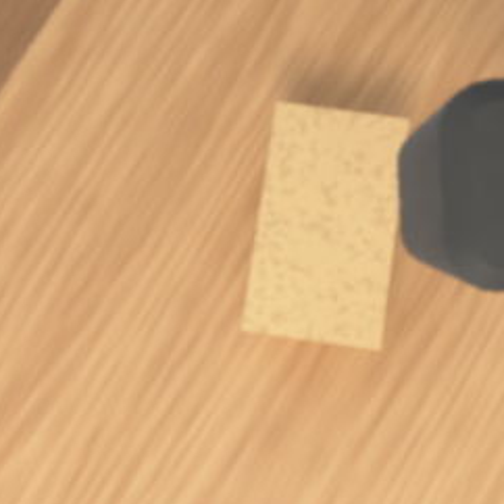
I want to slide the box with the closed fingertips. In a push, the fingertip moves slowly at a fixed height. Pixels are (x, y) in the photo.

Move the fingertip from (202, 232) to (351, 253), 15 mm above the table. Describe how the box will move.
It slides, and turns counterclockwise by about 35° (seen from above).

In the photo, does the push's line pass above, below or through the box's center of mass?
Below it

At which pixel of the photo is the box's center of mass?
(327, 228)

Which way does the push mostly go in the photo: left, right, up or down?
right
